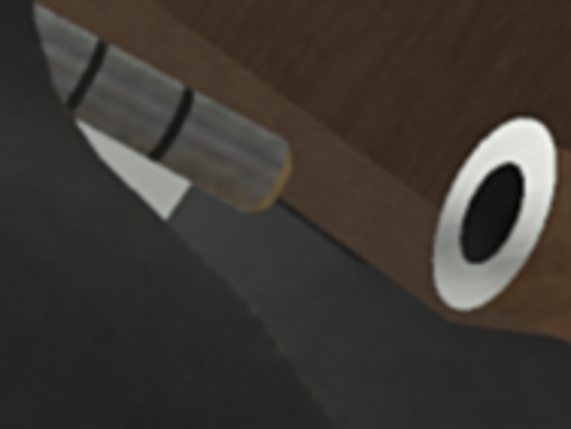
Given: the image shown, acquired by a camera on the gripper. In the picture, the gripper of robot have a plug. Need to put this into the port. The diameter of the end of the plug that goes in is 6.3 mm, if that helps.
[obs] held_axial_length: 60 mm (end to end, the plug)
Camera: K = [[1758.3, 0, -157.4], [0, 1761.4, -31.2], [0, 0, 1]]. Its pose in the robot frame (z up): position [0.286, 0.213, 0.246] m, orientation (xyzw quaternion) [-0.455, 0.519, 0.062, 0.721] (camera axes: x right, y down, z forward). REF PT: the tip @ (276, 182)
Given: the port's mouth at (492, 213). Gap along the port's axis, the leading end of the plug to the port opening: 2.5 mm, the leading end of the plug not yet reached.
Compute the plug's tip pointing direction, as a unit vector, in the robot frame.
[0.12, -0.07, -0.99]

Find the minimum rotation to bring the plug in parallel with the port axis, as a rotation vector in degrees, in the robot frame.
[1, -8, 1]

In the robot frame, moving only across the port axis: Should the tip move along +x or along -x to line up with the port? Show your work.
Move down in the image ≈ -3.9 mm, along [-0.70, 0.68, -0.22]
Move farther from the camera ≈ -28.5 mm, along [0.67, 0.73, 0.13]
x: -3.9 × -0.7 + -28.5 × 0.67 = -16.4 mm
=> -x

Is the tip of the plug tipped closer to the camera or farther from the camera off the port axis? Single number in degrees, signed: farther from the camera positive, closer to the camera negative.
-6

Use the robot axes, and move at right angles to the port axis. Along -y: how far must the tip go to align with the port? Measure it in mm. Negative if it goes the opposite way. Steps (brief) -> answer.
Move down in the image ≈ -3.9 mm, along [-0.70, 0.68, -0.22]
Move farther from the camera ≈ -28.5 mm, along [0.67, 0.73, 0.13]
y: -3.9 × 0.68 + -28.5 × 0.73 = -23.5 mm
=> 23.5

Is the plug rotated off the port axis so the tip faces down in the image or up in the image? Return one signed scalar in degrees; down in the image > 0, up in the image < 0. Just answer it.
5

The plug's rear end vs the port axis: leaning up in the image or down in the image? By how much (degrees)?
5° up

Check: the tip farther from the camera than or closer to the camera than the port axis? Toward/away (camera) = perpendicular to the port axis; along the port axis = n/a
Farther

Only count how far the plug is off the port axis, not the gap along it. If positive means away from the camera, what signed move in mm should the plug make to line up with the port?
-28.5 mm

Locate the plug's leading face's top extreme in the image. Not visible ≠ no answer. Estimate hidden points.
(290, 157)

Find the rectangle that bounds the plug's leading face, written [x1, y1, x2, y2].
[261, 157, 292, 208]

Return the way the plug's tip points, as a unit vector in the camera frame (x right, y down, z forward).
[0.88, 0.48, -0.01]

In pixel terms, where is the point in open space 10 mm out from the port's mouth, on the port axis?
(346, 150)

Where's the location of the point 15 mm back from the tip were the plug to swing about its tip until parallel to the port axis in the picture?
(100, 107)

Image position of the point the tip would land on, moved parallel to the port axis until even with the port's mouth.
(305, 195)
